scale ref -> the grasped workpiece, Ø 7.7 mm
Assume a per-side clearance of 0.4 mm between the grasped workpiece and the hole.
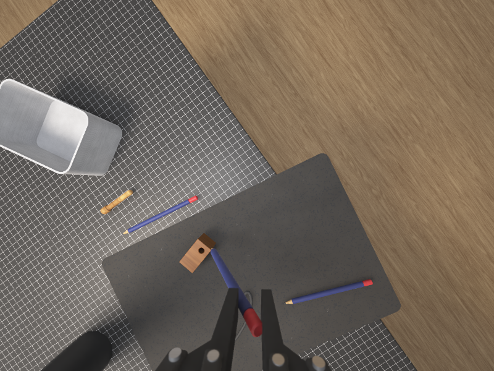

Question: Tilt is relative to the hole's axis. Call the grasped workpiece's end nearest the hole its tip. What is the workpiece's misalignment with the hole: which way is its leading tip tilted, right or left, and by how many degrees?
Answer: Left, 24 degrees

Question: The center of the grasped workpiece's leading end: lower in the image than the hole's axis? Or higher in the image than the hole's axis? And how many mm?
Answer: Higher, 19.1 mm

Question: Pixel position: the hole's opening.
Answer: (201, 250)

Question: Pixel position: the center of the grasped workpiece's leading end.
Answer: (211, 247)

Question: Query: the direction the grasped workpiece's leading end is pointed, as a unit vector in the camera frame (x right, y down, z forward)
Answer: [-0.36, 0.00, 0.93]

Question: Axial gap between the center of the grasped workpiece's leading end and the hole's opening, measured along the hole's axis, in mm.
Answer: Can't tell exactly from this far: roughly 14 to 45 mm. A closer look would settle it.

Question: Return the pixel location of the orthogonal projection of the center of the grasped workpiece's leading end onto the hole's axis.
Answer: (191, 262)

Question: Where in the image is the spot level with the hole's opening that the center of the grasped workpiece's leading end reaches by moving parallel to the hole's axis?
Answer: (218, 238)
